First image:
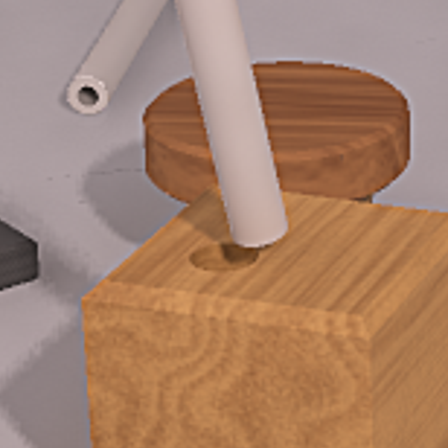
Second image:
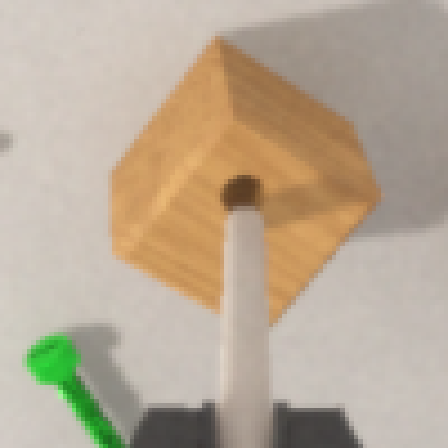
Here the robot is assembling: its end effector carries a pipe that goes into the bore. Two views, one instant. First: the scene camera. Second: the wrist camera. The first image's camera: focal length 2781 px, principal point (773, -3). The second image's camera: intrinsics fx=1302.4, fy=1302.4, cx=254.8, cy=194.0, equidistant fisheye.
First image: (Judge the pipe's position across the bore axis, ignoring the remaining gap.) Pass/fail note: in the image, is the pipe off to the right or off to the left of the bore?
Off to the right
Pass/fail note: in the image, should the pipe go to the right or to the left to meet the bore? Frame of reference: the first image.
To the left
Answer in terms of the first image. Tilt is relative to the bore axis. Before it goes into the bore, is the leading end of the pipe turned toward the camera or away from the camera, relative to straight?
away
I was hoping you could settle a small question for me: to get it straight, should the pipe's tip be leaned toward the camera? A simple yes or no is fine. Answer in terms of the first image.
Yes
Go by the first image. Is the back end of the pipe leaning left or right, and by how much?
Left, 9°
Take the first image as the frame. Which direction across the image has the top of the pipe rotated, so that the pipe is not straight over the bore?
Left
